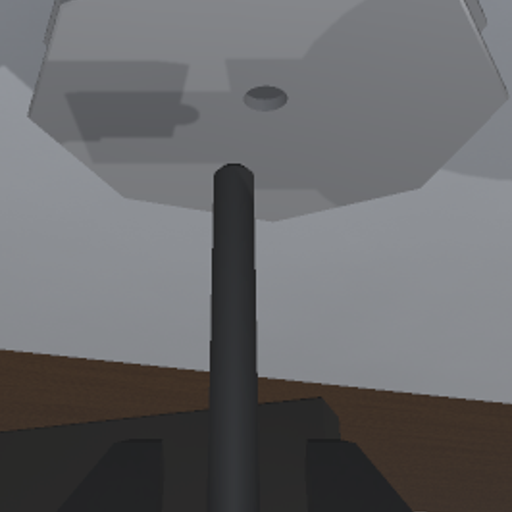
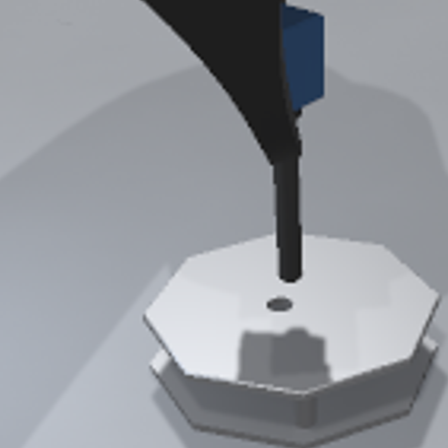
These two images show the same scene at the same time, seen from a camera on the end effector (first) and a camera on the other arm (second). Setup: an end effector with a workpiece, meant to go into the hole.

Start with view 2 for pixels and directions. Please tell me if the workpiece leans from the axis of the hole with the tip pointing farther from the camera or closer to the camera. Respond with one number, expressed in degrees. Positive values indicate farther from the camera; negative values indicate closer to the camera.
0

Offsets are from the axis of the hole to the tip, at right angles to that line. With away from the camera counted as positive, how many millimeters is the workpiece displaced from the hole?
-4.5 mm
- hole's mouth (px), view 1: (265, 98)
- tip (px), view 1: (233, 170)
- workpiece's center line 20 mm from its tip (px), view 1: (233, 333)
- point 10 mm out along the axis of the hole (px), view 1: (267, 165)
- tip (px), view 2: (290, 278)
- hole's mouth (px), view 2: (279, 304)
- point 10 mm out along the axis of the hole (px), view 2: (277, 264)
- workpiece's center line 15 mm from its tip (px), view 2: (288, 214)
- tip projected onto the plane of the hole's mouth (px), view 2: (292, 314)
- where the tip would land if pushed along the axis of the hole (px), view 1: (233, 110)

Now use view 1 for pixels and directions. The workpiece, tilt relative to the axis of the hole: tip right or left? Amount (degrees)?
0°

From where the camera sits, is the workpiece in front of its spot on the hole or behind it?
behind

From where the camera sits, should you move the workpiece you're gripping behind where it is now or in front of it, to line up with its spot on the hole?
In front
